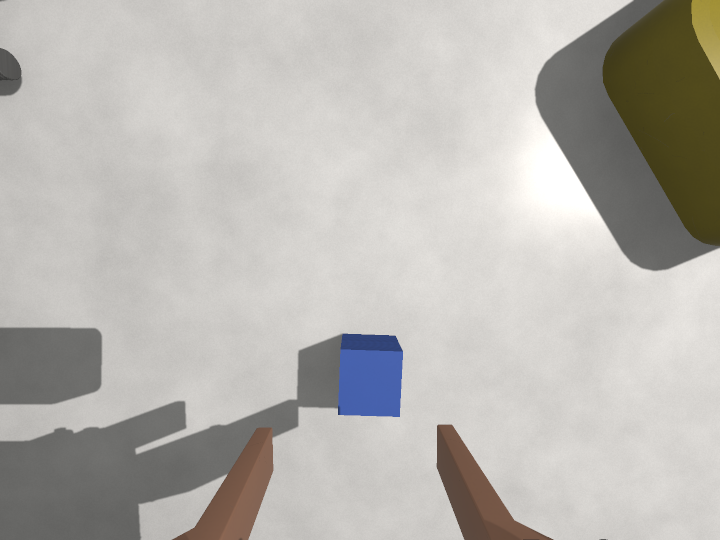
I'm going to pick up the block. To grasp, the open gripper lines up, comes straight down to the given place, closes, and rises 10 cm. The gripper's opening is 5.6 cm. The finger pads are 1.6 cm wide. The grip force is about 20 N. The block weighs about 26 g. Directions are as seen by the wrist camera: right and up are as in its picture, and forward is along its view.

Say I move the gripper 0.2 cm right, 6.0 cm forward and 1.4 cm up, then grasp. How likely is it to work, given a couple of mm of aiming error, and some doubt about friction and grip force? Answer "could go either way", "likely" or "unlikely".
likely

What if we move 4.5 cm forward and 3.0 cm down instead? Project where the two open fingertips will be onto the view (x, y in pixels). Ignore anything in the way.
(298, 460) and (414, 458)
